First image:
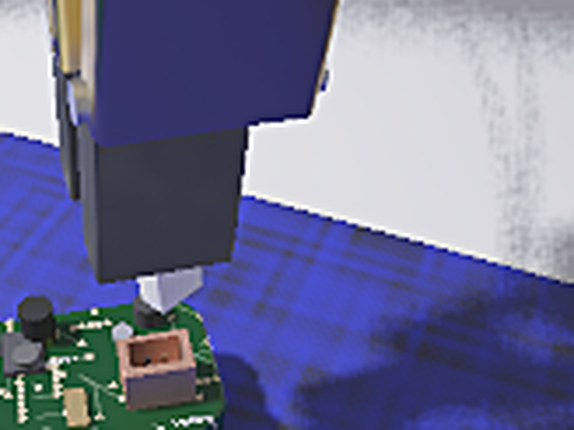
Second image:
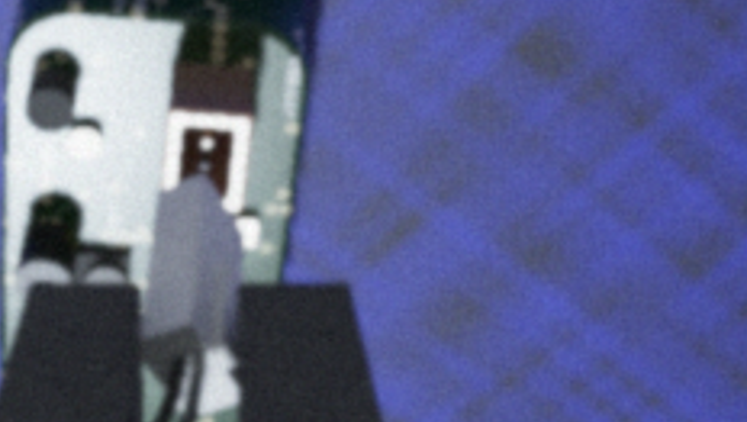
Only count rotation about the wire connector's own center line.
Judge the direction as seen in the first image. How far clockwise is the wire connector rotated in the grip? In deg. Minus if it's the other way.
-27

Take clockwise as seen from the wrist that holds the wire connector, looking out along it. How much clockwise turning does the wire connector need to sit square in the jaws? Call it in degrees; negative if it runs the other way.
27

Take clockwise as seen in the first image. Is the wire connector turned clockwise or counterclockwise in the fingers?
Counterclockwise

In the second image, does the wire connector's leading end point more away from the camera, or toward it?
Away
